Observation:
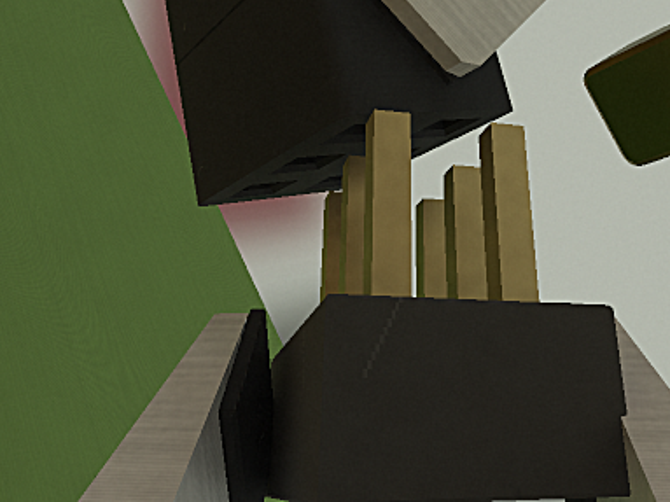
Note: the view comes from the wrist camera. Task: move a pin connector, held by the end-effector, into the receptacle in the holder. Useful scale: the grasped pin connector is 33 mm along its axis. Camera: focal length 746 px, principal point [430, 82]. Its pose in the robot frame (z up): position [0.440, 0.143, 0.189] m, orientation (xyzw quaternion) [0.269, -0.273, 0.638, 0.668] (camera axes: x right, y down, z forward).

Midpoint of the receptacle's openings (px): [348, 160]
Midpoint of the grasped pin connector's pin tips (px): [413, 167]
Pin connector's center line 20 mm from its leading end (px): [415, 350]
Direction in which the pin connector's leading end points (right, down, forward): [-0.02, -0.89, 0.46]
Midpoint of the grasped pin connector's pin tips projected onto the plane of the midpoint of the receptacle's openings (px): [404, 131]
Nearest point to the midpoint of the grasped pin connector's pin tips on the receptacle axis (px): [355, 193]
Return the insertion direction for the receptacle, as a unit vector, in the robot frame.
[0.92, -0.40, 0.01]
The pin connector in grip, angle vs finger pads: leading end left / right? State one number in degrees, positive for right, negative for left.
0
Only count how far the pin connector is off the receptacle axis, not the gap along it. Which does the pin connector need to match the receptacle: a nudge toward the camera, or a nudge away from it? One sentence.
It needs a nudge away from the camera.
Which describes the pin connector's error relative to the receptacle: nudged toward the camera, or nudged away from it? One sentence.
It's nudged toward the camera.
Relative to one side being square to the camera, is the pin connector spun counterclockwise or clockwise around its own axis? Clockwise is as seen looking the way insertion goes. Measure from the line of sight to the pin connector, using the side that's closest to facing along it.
Clockwise
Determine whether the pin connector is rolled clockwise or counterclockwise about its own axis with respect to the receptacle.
Counterclockwise
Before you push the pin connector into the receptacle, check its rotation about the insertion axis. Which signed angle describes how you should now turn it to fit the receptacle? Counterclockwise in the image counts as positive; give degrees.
-21°
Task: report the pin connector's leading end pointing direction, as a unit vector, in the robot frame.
[0.87, -0.38, 0.30]
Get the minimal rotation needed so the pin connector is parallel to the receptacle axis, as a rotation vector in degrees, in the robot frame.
[7, 16, 0]
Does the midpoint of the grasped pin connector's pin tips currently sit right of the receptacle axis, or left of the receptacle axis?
Right
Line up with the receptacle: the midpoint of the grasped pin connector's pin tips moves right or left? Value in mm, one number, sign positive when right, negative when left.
-7.4
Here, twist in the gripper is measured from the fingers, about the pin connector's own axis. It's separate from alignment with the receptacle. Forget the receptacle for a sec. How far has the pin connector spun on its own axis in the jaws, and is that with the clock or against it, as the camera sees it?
16 degrees with the clock
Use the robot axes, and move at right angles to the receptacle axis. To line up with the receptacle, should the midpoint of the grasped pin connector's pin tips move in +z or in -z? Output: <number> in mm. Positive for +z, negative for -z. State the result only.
0.5
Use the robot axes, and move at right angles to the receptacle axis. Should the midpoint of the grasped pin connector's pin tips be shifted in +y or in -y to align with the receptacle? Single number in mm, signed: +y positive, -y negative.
-10.8
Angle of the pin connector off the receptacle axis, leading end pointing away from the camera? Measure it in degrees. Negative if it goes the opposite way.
12
